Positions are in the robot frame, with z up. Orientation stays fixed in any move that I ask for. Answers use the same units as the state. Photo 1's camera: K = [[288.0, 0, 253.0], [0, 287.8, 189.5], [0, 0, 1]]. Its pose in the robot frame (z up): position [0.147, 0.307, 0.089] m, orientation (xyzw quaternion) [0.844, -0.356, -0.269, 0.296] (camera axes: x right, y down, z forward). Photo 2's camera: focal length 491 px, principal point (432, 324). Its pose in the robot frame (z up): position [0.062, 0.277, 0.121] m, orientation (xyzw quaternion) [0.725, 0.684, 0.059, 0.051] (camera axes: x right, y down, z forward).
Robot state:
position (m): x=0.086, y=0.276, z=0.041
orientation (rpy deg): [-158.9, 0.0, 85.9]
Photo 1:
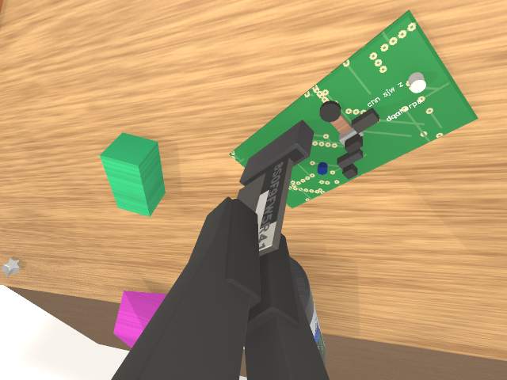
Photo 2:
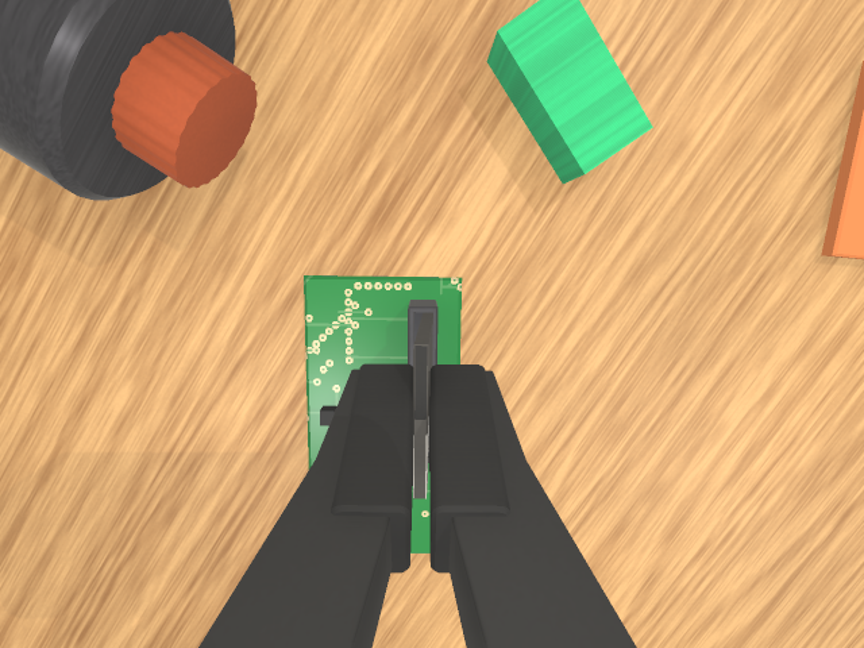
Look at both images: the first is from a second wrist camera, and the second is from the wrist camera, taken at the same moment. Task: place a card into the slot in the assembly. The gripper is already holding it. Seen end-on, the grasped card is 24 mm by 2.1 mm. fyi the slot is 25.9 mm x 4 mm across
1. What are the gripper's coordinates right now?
x=0.086, y=0.276, z=0.041

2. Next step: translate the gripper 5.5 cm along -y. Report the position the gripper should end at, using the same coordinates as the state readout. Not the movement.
x=0.086, y=0.221, z=0.041

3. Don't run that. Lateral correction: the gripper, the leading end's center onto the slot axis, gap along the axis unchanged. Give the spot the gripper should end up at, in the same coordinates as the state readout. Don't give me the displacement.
x=0.087, y=0.275, z=0.041
